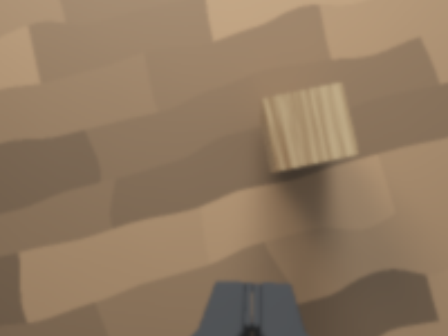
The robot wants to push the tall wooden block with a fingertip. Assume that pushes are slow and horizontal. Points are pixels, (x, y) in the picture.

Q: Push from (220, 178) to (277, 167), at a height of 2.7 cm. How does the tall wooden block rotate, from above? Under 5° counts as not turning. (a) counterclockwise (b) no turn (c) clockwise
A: a
